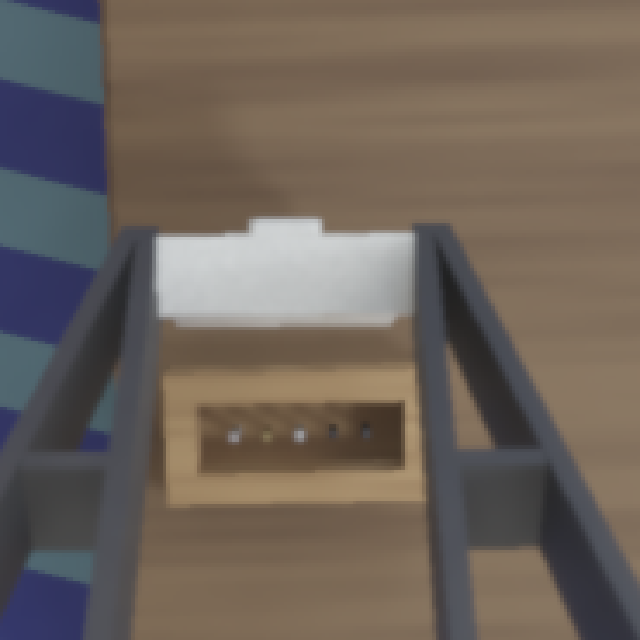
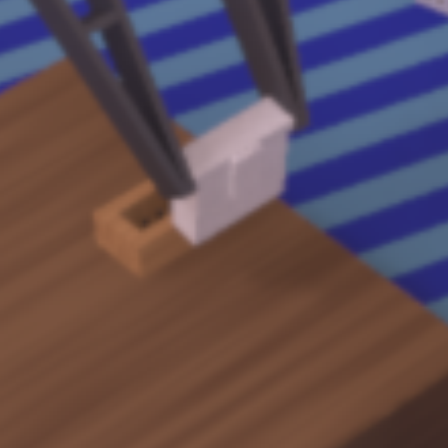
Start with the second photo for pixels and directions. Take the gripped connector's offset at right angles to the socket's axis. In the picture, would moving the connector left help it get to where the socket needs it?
Yes
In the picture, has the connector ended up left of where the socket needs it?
No
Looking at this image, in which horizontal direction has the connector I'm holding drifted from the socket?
To the right.
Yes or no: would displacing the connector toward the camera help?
No
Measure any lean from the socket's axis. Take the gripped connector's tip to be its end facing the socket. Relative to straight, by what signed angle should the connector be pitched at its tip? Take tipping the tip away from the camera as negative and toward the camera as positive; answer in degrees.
+7°
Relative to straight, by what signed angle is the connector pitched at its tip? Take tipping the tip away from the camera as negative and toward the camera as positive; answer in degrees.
-7°
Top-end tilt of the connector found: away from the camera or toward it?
The top end is tilted 7° toward the camera.
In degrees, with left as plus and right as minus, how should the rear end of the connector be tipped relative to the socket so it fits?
+4°
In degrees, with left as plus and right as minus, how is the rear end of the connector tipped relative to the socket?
-4°
